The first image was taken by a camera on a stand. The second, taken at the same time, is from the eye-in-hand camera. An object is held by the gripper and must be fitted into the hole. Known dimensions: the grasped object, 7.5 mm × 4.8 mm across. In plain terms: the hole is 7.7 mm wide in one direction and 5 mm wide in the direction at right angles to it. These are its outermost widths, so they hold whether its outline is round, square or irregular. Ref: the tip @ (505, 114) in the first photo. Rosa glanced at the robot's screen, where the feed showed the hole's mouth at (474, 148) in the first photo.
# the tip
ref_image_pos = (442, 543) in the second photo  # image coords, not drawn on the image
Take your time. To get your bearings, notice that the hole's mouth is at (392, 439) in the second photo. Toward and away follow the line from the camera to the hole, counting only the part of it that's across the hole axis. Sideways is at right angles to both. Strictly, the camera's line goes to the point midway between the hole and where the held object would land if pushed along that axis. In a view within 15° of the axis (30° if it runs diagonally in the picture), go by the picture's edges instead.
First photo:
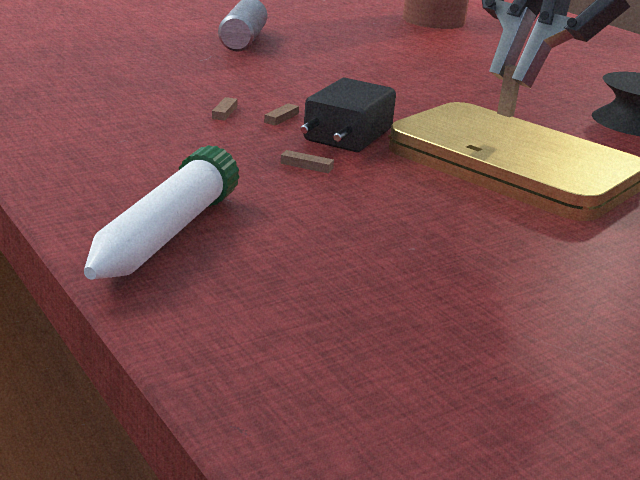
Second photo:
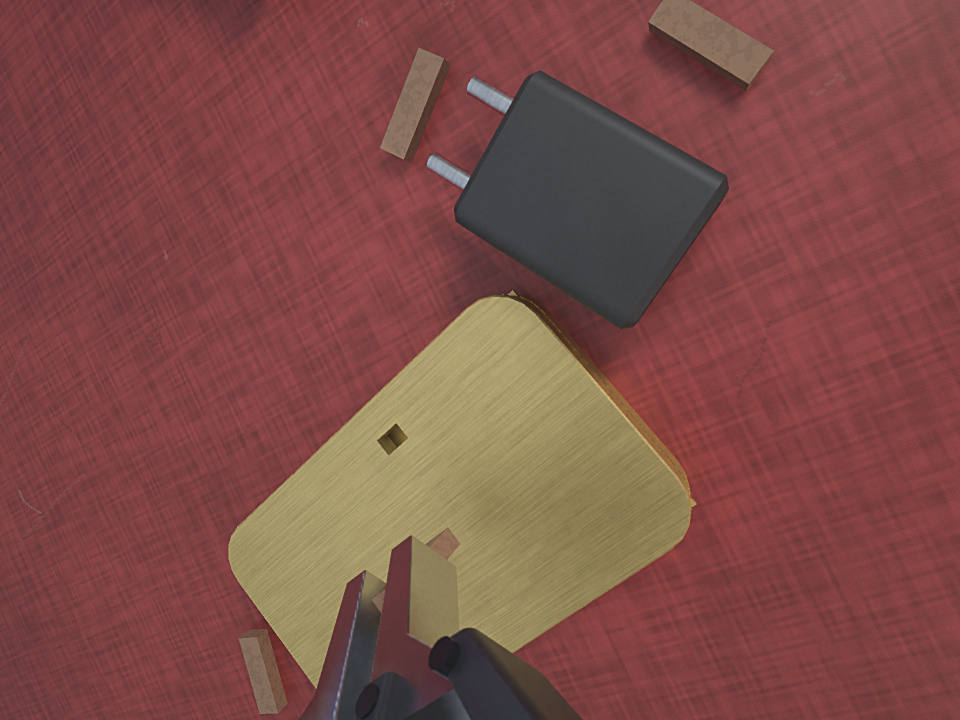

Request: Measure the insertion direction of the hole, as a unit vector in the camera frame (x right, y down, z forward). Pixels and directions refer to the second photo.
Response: [0.32, -0.12, 0.94]

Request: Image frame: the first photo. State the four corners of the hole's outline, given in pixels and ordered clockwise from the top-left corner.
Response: (465, 146), (470, 144), (483, 149), (477, 151)

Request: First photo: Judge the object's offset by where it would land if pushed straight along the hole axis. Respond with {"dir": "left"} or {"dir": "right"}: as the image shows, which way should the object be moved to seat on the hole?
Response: {"dir": "left"}

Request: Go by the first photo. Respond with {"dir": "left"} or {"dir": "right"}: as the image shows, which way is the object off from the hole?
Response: {"dir": "right"}

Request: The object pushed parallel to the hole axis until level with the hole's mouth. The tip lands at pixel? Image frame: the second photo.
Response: (460, 523)

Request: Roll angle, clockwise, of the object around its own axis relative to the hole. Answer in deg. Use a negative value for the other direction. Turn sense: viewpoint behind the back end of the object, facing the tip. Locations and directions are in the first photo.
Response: +2

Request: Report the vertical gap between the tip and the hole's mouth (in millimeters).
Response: 12

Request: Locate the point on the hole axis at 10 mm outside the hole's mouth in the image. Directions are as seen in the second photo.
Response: (373, 449)

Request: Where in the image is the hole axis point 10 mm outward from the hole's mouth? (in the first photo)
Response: (477, 129)

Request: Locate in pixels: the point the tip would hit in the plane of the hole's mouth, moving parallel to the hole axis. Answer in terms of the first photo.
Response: (501, 136)

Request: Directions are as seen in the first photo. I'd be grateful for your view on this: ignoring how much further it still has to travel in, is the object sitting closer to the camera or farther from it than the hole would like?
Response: farther

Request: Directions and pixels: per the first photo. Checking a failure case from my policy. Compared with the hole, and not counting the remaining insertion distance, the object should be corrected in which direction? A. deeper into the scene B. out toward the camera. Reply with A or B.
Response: B

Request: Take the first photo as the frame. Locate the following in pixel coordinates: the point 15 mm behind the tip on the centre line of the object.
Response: (510, 87)

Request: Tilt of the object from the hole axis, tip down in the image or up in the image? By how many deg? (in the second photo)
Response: 0°
